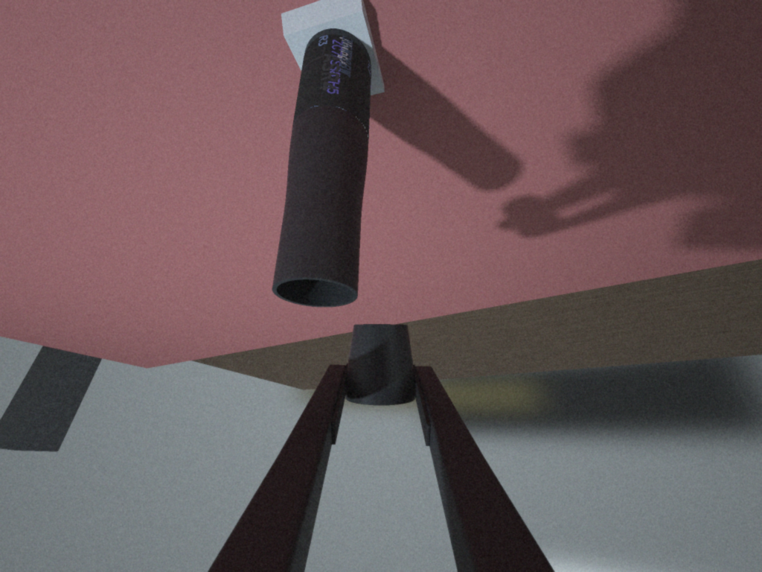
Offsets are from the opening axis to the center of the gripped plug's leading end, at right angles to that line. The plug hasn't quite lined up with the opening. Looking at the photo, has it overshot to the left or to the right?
It has overshot to the right.
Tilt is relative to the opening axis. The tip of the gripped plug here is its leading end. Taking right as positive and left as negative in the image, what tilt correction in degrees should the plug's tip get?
1.8°
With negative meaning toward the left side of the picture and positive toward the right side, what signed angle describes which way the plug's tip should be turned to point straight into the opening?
+1.8°
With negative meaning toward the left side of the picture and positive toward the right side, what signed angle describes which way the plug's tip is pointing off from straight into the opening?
-1.8°
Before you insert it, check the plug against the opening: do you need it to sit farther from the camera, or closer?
Closer
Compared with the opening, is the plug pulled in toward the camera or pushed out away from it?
Pushed out
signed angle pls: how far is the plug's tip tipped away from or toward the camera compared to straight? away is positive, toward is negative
-13.2°
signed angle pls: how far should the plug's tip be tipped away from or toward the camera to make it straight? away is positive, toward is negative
+13.2°
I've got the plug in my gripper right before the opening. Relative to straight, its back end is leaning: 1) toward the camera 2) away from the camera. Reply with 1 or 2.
2
